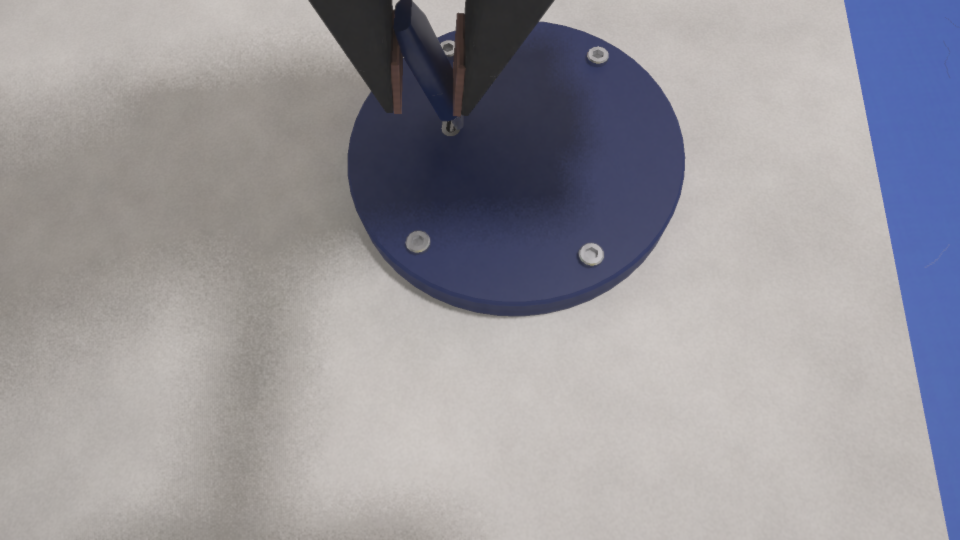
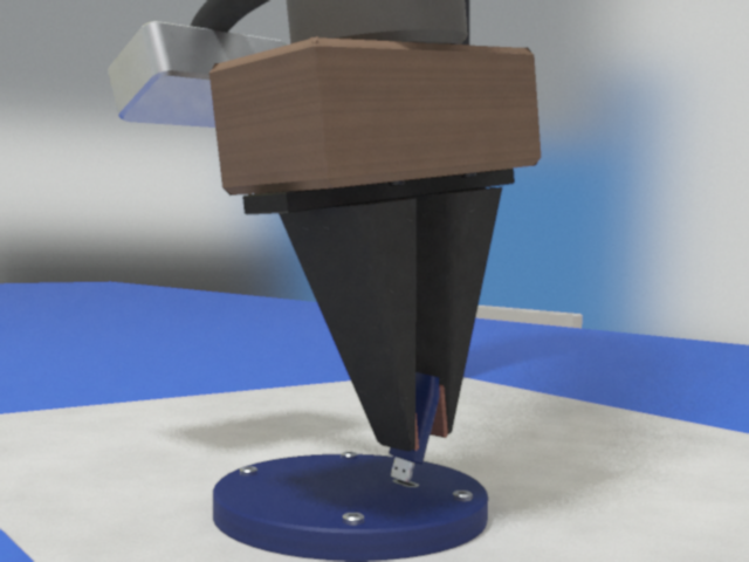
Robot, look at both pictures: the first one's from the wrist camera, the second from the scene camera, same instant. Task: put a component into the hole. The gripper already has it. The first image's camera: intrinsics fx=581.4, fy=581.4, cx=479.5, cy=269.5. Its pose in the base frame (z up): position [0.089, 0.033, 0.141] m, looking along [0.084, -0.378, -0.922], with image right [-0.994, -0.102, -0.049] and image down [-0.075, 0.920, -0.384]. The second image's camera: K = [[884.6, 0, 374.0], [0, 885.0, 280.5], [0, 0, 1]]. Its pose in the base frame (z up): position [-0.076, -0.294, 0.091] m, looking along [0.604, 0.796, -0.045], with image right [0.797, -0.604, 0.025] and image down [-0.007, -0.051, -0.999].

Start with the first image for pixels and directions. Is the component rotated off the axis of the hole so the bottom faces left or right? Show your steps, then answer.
Bottom at (459, 118)
30 mm back along its center line: (414, 35)
If it were straight, that would be at (448, 35)
The difference has a component of 34.1 px left
At about 4.39 px/mm, that's 34.1 / 4.39 = 7.8 mm
Its top leans asin(7.8 / 30) = 15° that way, so its bottom points right
Final answer: right

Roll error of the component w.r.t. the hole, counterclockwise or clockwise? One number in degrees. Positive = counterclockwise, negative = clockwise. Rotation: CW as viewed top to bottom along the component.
7

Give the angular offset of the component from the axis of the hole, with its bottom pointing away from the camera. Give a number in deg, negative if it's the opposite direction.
-5
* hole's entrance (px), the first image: (452, 119)
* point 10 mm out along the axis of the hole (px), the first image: (448, 95)
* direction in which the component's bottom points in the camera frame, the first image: [0.31, 0.40, 0.86]
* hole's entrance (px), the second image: (405, 483)
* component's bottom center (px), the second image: (400, 479)
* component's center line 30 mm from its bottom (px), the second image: (421, 392)
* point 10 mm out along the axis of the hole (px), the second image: (406, 453)
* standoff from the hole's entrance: 1.4 mm
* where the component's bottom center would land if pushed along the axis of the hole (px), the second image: (400, 483)
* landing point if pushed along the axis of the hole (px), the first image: (459, 121)

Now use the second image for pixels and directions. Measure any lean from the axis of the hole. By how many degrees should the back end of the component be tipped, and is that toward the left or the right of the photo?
13°, toward the left.

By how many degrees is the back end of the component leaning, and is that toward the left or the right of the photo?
13°, toward the right.

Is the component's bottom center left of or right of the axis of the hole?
left

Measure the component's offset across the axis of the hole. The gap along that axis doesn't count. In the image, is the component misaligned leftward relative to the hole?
Yes

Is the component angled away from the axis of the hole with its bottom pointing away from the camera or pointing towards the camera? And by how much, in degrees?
towards, 9 degrees
